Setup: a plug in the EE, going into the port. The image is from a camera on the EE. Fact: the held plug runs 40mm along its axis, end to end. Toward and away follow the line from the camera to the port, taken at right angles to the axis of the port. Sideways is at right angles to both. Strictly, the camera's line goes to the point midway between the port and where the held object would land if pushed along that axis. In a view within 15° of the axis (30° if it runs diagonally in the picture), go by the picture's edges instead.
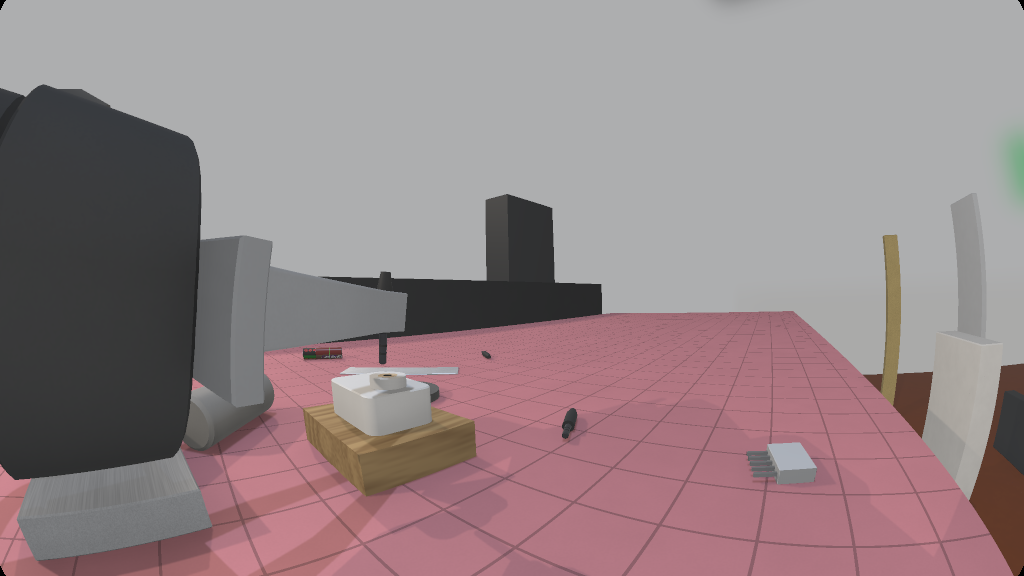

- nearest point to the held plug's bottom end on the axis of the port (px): [386, 362]
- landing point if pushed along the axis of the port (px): [383, 376]
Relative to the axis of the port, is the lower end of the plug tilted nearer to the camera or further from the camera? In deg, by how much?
further, 3 degrees
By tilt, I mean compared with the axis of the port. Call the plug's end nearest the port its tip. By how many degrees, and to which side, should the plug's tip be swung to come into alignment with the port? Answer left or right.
4 degrees, right
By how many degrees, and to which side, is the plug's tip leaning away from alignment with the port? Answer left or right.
4 degrees, left
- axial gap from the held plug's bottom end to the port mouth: 5.6 mm
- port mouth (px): [387, 375]
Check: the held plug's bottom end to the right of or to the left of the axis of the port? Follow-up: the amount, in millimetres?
left, 1.9 mm
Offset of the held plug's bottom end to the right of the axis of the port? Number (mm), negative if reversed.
-1.9
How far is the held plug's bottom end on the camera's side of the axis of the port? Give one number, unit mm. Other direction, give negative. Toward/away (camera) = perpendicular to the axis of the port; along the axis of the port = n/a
1.8
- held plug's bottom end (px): [382, 363]
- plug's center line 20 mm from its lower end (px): [383, 318]
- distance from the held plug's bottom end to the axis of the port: 2.6 mm
